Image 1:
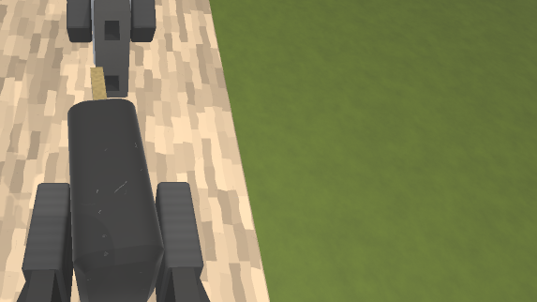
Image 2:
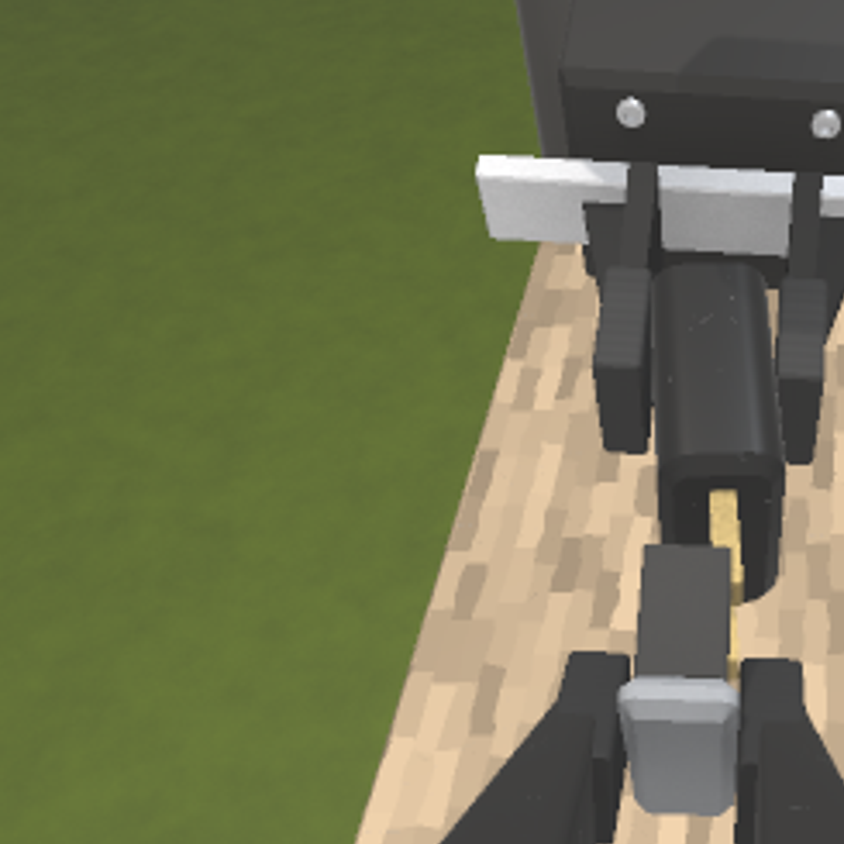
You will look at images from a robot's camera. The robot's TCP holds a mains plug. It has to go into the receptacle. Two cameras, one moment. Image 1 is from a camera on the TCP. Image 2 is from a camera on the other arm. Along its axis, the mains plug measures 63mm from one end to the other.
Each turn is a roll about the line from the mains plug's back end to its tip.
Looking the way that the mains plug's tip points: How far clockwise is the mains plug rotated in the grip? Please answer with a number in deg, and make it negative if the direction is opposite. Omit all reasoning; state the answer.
0.4
